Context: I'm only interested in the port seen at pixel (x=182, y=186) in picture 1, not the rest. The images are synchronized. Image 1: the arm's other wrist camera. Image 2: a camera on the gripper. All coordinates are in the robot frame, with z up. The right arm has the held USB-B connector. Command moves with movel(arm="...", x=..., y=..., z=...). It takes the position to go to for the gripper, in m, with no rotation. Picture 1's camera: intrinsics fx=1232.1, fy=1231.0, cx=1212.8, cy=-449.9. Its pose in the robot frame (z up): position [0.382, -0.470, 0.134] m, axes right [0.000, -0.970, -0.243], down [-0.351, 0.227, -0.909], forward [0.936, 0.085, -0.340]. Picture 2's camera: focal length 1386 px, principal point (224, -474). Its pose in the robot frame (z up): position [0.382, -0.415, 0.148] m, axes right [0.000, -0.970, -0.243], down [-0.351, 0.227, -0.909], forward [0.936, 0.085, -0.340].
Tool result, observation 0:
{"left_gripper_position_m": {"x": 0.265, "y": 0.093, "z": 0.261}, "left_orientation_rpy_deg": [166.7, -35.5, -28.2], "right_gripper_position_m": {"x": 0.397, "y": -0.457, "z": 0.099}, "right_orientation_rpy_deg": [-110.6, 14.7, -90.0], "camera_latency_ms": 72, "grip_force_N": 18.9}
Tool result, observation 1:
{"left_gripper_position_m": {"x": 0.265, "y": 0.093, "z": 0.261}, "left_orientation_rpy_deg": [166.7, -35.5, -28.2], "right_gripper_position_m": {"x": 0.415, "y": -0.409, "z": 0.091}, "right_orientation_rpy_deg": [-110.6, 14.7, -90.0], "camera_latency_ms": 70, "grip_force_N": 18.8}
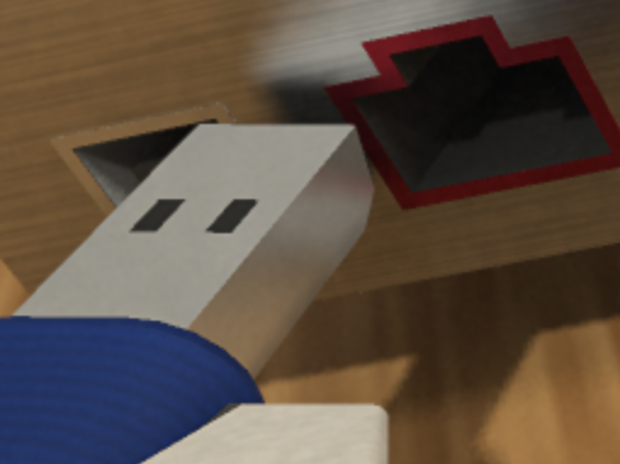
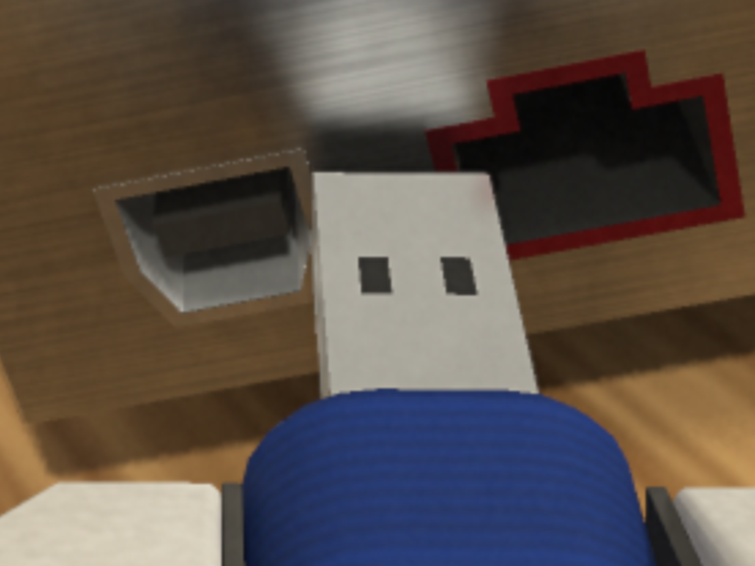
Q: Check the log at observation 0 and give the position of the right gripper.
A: {"x": 0.397, "y": -0.457, "z": 0.099}
